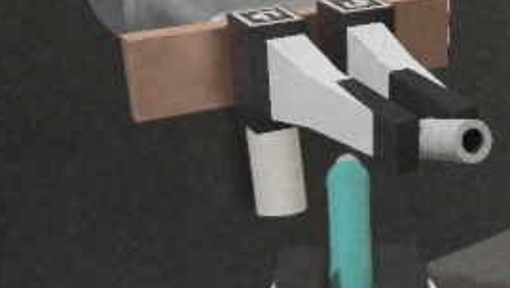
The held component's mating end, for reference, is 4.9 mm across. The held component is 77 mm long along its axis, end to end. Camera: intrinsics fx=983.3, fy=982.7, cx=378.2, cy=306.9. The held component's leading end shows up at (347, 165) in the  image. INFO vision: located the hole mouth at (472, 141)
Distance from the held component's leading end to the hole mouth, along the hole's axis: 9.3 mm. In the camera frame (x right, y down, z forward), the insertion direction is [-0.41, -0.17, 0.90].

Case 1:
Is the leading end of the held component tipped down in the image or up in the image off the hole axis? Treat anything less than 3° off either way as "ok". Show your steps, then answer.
Leading end at (347, 165)
30 mm back along its center line: (350, 229)
If it were straight, that would be at (414, 173)
The difference has a component of 60.7 px down in the image
At about 5.89 px/mm, that's 60.7 / 5.89 = 10.3 mm
Its back end leans asin(10.3 / 30) = 20° that way, so its leading end points up in the image
Answer: Up
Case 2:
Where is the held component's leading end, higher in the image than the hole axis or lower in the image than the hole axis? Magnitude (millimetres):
Lower, 7.0 mm
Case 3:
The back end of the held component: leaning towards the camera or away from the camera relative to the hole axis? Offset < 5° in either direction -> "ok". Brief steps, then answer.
Leading end at (347, 165)
30 mm back along its center line: (350, 229)
If it were straight, that would be at (414, 173)
The difference has a component of 51.5 px towards the camera
At about 5.34 px/mm, that's 51.5 / 5.34 = 9.6 mm
Its back end leans asin(9.6 / 30) = 19° that way, so its leading end points away from the camera
Answer: Towards
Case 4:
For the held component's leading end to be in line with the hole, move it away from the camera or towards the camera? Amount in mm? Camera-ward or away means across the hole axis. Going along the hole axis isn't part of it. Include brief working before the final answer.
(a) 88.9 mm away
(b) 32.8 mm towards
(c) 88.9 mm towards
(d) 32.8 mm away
Leading end at (347, 165), hole at (472, 141)
Gap along the axis ≈ 9.3 mm
Pushed straight in, it lands at (330, 163)
Its miss has a component of 139.7 px towards the camera
Scale that way ≈ 4.26 px/mm
Offset = 139.7 / 4.26 = 32.8 mm
Answer: d
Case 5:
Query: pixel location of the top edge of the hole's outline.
(473, 128)
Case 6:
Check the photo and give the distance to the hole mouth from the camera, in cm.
21.9 cm
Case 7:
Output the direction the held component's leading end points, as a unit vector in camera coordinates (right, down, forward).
[-0.04, -0.49, 0.87]
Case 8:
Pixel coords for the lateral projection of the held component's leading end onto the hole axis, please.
(494, 142)
